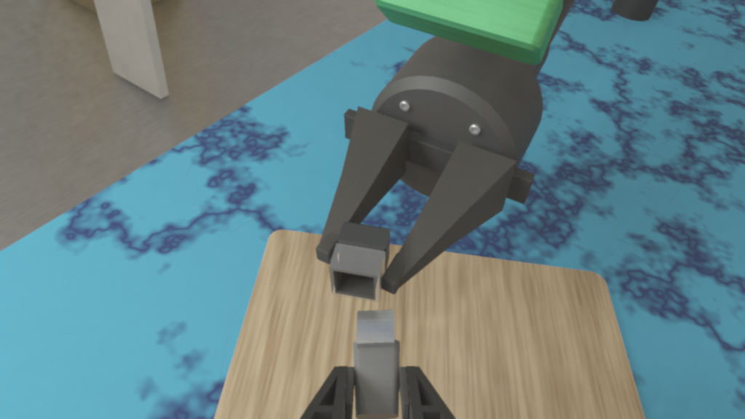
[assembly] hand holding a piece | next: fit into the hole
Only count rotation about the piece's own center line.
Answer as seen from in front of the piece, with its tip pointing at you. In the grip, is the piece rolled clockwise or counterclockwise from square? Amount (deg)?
Clockwise, 4°
